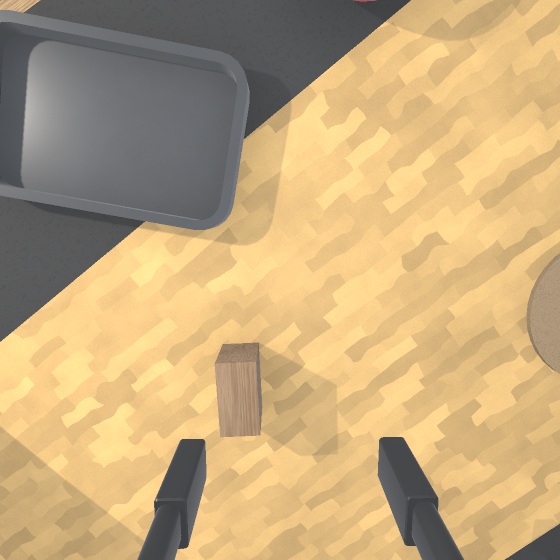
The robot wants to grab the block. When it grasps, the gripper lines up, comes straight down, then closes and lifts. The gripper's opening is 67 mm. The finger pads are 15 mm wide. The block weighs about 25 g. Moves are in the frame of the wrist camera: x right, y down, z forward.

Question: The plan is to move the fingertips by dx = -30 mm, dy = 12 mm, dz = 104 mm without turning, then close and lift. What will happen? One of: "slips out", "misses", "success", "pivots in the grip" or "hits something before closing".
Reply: success
